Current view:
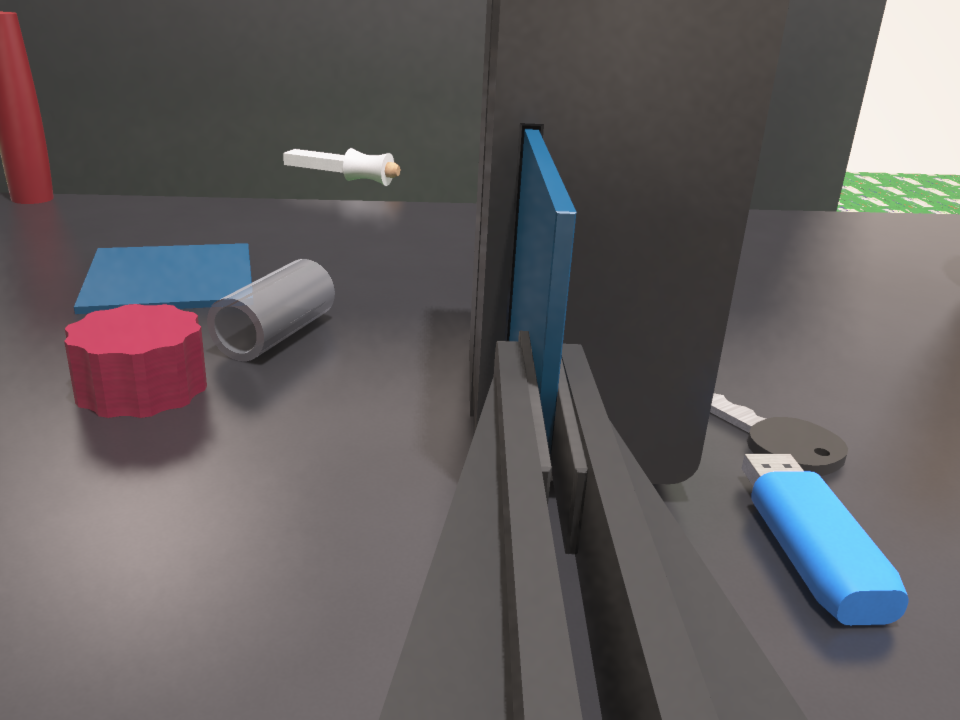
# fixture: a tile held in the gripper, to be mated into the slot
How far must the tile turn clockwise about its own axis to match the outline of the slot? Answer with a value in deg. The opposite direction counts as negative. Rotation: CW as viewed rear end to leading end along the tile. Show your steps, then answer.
Across its leading end, its midline runs from (513, 283) to (526, 284)
Matched to the slot, that would run from (513, 283) to (526, 284)
So it's rolled about 0°
Answer: 0
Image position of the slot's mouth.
(519, 283)
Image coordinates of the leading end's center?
(519, 284)
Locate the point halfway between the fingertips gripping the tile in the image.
(534, 365)
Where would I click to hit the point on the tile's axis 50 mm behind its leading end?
(540, 397)
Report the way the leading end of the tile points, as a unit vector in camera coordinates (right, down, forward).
[-0.02, -0.43, 0.90]
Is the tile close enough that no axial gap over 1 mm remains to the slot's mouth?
yes
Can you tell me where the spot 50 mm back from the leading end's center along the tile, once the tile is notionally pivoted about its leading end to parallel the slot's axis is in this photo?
(539, 397)
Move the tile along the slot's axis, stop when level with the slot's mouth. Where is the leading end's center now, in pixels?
(519, 283)
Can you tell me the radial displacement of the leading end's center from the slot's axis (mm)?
0.0 mm
